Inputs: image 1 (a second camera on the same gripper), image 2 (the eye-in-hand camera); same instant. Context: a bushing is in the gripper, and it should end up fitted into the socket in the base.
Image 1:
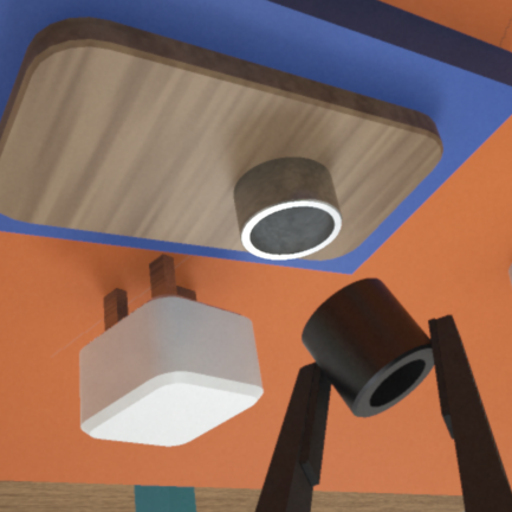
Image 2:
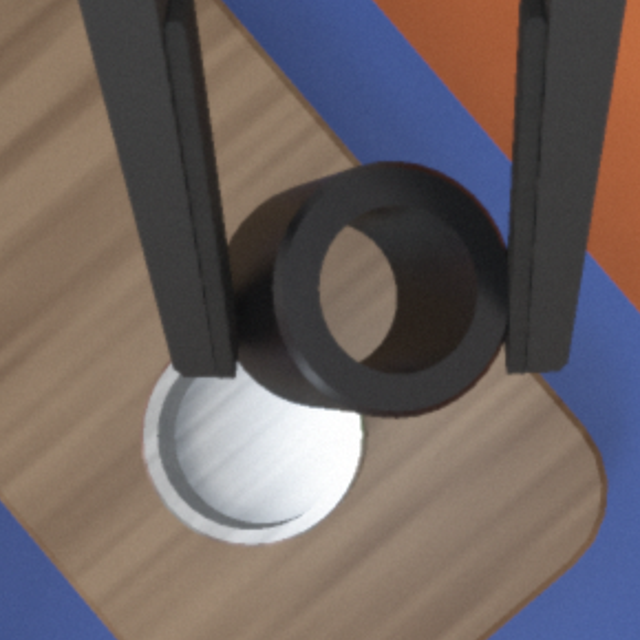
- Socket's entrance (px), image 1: (292, 231)
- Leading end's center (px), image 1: (344, 314)
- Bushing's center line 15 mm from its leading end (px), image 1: (391, 375)
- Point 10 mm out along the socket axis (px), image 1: (300, 269)
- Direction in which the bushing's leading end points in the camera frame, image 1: [-0.58, -0.65, 0.50]
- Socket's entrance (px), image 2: (252, 435)
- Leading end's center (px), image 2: (327, 296)
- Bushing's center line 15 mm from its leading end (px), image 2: (390, 290)
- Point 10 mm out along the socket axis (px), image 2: (240, 435)
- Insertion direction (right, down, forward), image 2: [-0.01, 0.04, 1.00]
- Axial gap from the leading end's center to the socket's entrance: 2.92 cm
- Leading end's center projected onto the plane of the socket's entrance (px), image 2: (344, 321)
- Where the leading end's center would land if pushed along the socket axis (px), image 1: (314, 190)
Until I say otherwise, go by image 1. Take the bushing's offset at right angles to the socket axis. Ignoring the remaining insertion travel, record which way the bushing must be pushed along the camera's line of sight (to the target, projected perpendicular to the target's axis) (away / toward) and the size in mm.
Away, 13.5 mm
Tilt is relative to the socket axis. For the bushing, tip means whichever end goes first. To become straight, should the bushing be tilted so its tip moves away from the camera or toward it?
It should be tilted so its tip moves toward the camera.
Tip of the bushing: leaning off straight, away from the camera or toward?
Away
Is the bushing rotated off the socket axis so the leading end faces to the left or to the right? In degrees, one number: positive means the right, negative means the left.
-22
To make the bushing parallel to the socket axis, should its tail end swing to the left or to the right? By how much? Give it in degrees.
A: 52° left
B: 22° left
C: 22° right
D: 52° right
B
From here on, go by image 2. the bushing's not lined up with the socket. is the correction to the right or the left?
to the left
